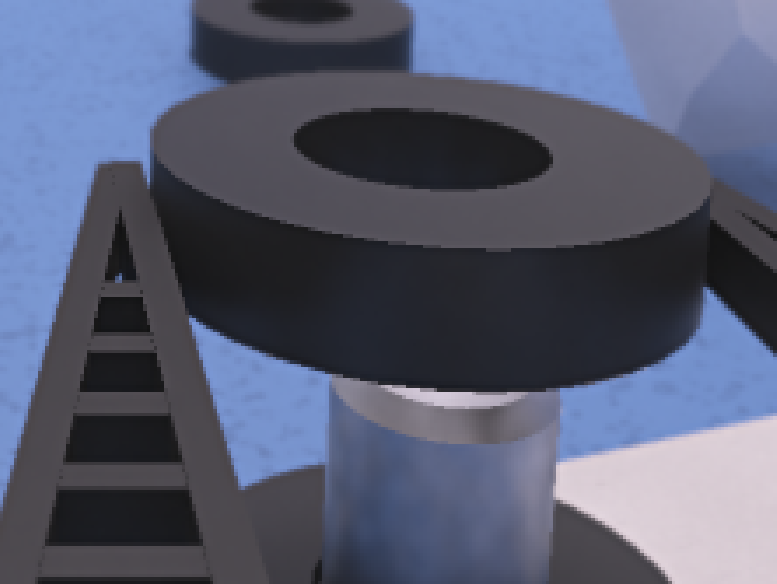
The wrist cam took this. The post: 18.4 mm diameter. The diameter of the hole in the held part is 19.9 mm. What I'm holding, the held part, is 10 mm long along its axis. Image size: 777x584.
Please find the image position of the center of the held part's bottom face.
(415, 271)

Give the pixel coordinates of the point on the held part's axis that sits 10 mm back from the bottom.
(420, 151)

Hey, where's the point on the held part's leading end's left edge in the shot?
(152, 243)

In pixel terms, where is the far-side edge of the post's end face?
(446, 323)

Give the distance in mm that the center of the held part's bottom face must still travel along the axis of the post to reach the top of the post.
9.2 mm

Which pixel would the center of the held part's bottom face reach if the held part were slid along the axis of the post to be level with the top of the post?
(409, 376)

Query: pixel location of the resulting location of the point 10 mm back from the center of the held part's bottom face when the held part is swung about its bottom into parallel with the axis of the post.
(421, 153)

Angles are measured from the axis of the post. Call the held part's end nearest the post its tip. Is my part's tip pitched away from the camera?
No.

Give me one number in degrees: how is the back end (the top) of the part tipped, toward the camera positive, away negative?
-3°

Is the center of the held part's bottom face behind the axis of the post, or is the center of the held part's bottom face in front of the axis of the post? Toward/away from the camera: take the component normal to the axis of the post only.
In front

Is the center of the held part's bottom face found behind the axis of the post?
No

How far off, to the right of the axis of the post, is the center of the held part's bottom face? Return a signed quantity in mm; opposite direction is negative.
-2.7

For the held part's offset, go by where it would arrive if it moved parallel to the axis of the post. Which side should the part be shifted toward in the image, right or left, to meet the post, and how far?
Right, 2.7 mm
